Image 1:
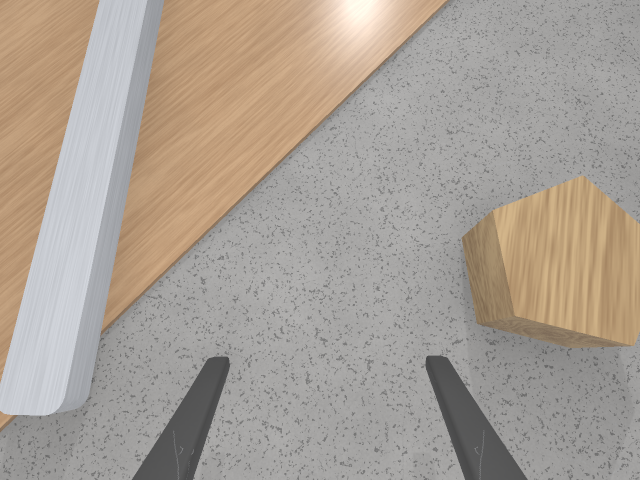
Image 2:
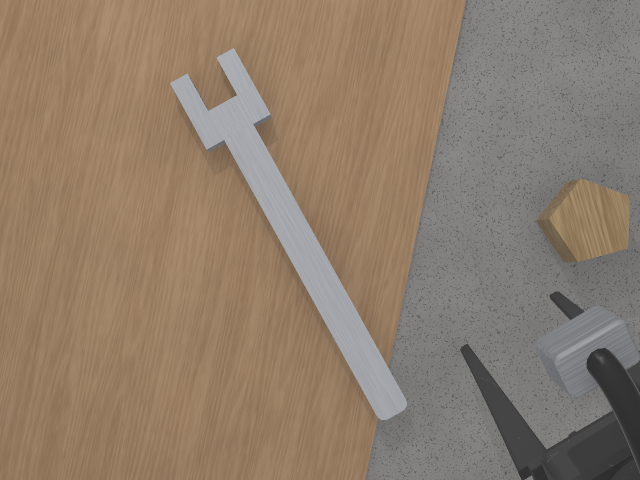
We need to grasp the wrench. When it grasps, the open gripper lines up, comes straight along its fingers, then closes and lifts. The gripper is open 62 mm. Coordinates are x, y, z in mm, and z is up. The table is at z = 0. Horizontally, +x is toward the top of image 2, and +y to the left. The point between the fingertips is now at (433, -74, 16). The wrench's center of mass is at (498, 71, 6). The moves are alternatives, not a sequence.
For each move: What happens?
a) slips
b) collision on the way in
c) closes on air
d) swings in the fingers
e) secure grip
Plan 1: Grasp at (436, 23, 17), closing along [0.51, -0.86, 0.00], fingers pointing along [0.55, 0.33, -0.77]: c
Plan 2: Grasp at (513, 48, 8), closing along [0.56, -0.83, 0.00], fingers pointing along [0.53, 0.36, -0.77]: b
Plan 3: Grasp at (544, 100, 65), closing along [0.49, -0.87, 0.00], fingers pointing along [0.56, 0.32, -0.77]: c
